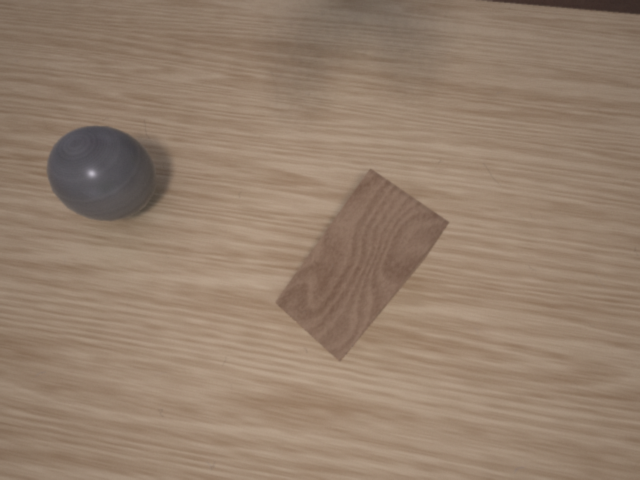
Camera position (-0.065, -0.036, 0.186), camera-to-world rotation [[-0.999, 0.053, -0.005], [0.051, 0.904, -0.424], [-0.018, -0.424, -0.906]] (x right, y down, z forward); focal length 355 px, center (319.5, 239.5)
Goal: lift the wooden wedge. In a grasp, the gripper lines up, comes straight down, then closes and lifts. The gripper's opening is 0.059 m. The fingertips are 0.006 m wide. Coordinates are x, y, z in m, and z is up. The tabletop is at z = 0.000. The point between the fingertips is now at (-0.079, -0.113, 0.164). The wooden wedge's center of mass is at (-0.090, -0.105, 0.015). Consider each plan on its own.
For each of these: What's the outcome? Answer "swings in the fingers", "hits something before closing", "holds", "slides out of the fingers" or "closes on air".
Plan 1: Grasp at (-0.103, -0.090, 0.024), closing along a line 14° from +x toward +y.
slides out of the fingers
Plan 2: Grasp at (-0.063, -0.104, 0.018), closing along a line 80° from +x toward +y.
slides out of the fingers
